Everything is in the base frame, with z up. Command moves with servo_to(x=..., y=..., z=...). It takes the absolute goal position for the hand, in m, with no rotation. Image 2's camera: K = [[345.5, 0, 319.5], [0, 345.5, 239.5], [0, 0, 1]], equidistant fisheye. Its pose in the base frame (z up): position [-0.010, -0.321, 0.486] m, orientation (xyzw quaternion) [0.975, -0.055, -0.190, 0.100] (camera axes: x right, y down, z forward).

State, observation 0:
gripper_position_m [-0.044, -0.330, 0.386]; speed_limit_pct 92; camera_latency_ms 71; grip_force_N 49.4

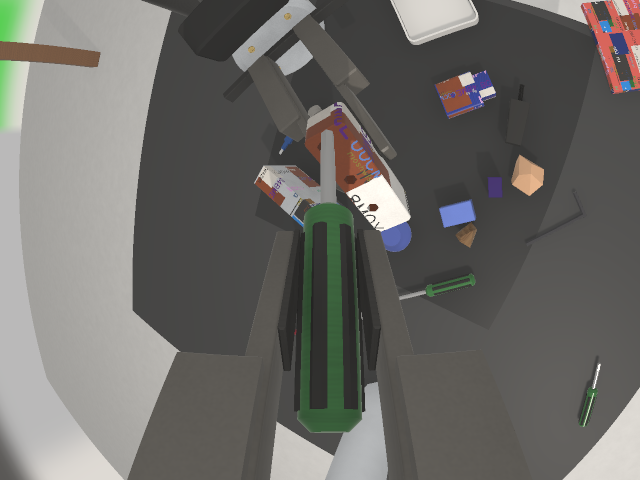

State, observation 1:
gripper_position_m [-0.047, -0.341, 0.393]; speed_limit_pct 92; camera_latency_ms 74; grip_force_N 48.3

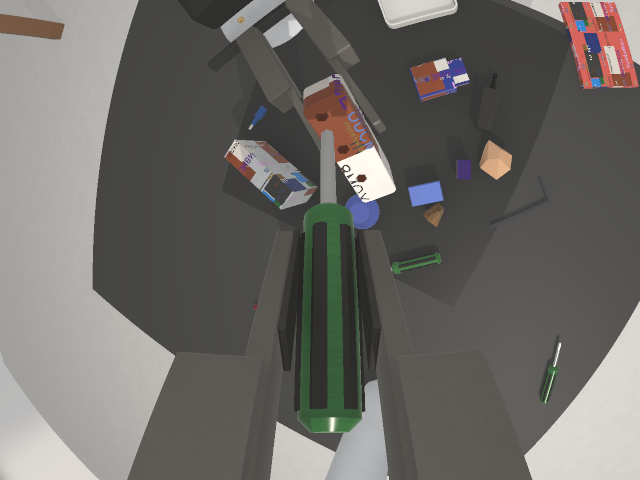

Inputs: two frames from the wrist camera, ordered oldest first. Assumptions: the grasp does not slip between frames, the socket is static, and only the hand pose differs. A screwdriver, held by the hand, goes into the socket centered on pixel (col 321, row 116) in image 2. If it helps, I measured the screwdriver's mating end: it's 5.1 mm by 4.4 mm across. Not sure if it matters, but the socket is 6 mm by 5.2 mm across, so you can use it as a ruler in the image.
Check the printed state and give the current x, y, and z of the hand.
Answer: [-0.047, -0.341, 0.393]
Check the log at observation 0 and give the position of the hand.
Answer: [-0.044, -0.330, 0.386]
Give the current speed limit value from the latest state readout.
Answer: 92%
